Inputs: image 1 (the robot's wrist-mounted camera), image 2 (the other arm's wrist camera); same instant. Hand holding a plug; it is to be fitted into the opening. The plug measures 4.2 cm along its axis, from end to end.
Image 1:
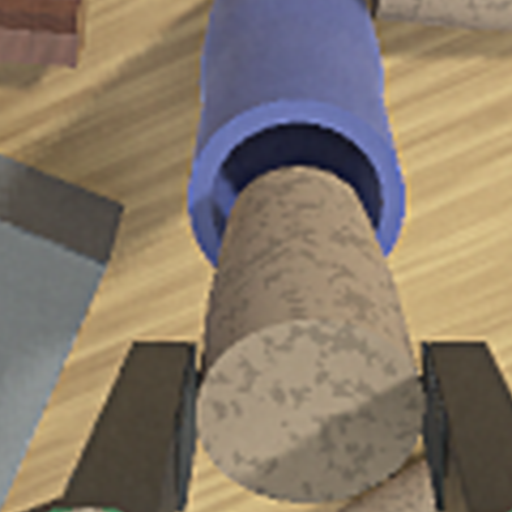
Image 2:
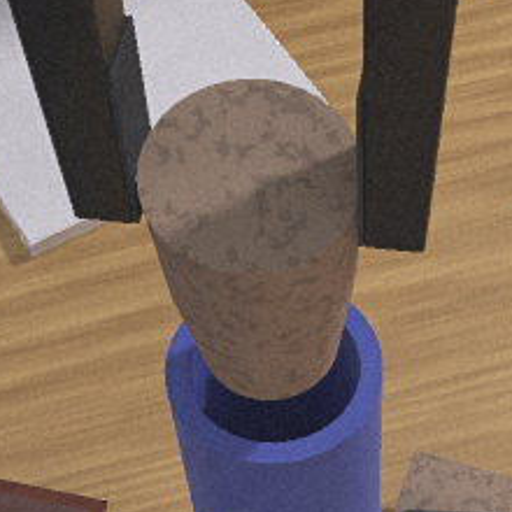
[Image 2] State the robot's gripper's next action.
Swing the plug's rear end 6.9 deg farther from the camera, pivoting on its tip. Then slide it straight in.
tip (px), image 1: [297, 229]
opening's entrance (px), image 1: [296, 204]
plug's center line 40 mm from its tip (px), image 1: [310, 406]
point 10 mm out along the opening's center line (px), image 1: [297, 231]
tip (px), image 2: [270, 336]
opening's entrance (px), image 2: [274, 367]
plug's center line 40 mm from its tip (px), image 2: [251, 181]
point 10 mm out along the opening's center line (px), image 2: [270, 328]
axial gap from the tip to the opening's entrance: 8.5 mm
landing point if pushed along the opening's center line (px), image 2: [273, 368]
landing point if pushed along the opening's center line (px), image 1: [296, 206]
